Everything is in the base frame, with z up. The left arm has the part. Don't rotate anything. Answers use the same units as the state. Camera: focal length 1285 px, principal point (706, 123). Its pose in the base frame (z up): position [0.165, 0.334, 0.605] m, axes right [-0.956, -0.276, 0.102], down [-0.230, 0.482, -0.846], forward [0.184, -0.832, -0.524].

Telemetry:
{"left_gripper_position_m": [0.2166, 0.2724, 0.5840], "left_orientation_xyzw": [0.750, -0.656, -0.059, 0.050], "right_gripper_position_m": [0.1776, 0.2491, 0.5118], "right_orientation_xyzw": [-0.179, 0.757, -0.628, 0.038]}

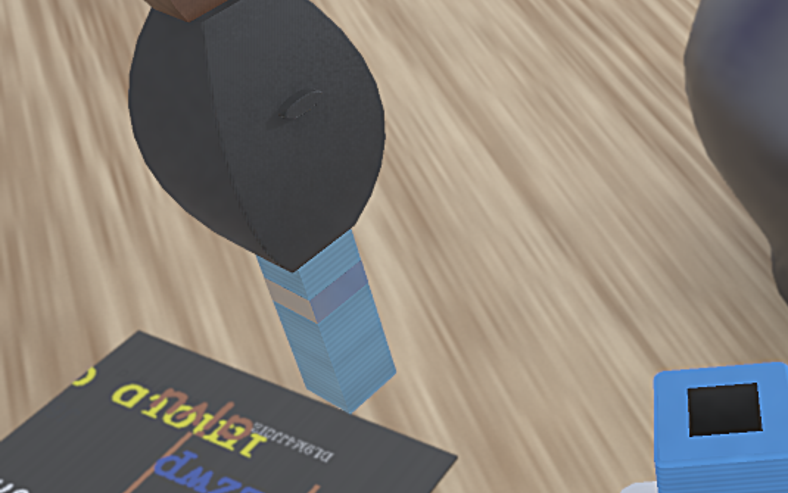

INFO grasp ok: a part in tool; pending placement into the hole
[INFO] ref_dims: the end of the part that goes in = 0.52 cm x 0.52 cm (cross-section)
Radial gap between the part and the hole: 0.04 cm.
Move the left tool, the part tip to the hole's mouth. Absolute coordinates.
[0.1870, 0.2647, 0.5850]
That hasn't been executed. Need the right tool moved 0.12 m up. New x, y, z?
[0.1776, 0.2491, 0.6318]
